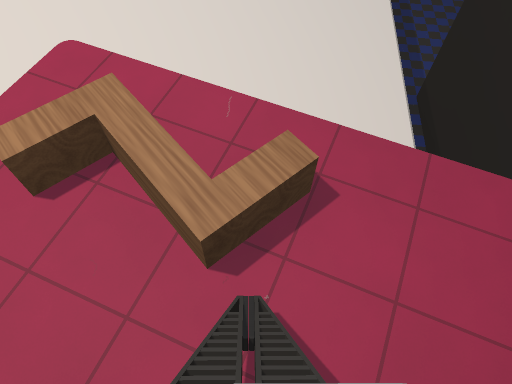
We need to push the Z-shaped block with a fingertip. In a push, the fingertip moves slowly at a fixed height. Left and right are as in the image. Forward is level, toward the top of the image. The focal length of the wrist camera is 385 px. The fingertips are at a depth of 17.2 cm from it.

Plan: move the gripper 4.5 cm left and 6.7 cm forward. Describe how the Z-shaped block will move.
It slides along with almost no turn.
